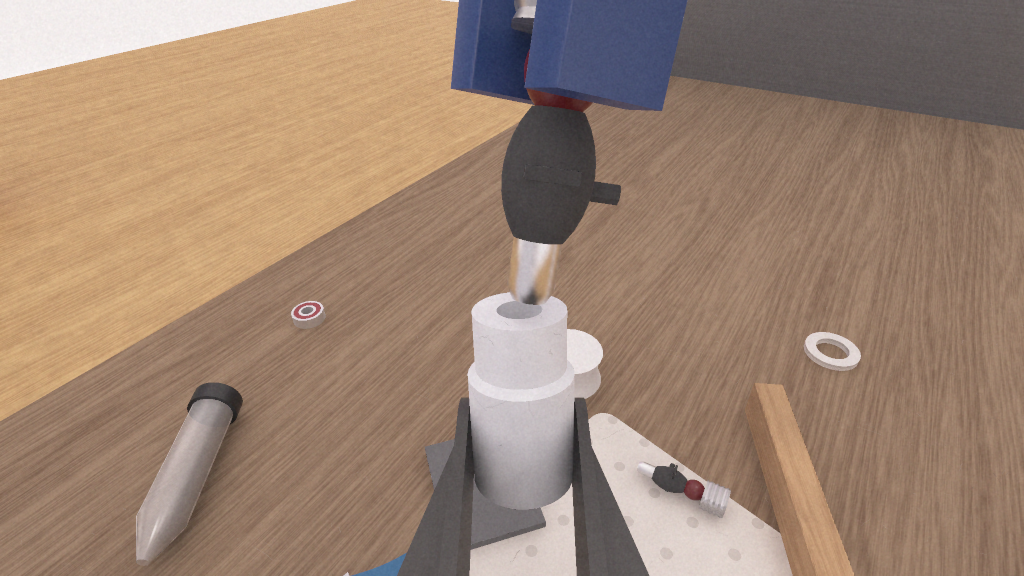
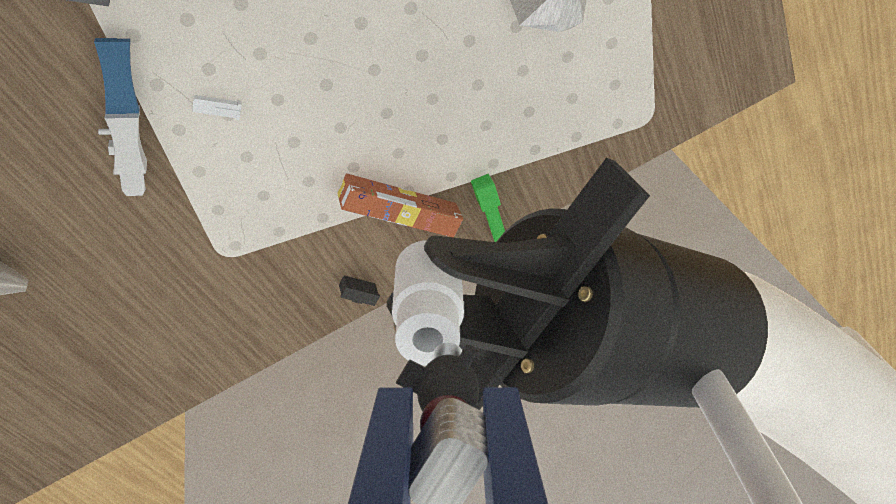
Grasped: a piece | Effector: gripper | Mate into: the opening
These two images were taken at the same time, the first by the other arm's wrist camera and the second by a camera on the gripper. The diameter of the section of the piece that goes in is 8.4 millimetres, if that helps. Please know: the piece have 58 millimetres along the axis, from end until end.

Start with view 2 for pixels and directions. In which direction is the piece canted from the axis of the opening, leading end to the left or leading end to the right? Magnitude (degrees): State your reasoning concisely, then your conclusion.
Leading end at (448, 352)
50 mm back along its center line: (448, 454)
If it were straight, that would be at (451, 493)
The difference has a component of 3.7 px to the left
At about 4.65 px/mm, that's 3.7 / 4.65 = 0.8 mm
Its rear end leans asin(0.8 / 50) = 1° that way, so its leading end points to the right
Final answer: 1° right
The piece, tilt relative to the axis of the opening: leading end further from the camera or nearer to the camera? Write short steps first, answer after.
Leading end at (448, 352)
50 mm back along its center line: (448, 454)
If it were straight, that would be at (451, 493)
The difference has a component of 35.1 px nearer to the camera
At about 3.38 px/mm, that's 35.1 / 3.38 = 10.4 mm
Its rear end leans asin(10.4 / 50) = 12° that way, so its leading end points further from the camera
Final answer: Further
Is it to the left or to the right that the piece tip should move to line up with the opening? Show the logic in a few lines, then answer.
Leading end at (448, 352), opening at (427, 339)
Gap along the axis ≈ 4.3 mm
Pushed straight in, it lands at (447, 343)
Its miss has a component of 20.1 px to the right
Scale that way ≈ 3.61 px/mm
Offset = 20.1 / 3.61 = 5.6 mm
Final answer: Left
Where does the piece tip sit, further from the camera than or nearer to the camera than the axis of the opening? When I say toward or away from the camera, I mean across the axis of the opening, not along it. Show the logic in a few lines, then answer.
View 2: leading end at (448, 352), opening at (427, 339)
View 1: leading end at (528, 299), opening at (519, 309)
Let g be the gap along the axis, d the offset away from view 2's camera, and s the offset to the right in view 2
s ≈ 5.5 mm
In view 2 it looks 3.5 mm out along the axis: 0.59 g + 0.81 d - 0.02 s = 3.5
In view 1 it looks 1.7 mm out along the axis: 0.92 g - 0.2 d - 0.35 s = 1.7
Solving: g = 4.2 mm, d = 1.4 mm
Final answer: Further
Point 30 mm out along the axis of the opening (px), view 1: (515, 145)
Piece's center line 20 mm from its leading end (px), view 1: (546, 184)
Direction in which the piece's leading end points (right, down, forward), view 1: [-0.14, 0.96, 0.25]
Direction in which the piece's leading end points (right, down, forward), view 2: [0.00, -0.31, 0.95]
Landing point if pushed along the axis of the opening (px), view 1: (529, 321)
